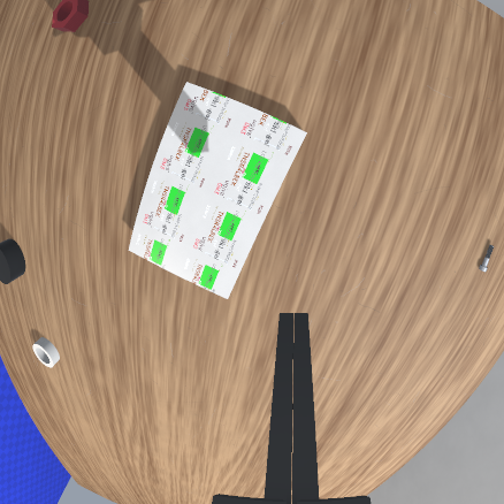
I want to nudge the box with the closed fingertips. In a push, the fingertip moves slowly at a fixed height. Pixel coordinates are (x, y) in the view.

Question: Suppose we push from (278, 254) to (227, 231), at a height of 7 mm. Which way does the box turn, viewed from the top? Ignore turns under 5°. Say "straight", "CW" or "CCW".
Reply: CW
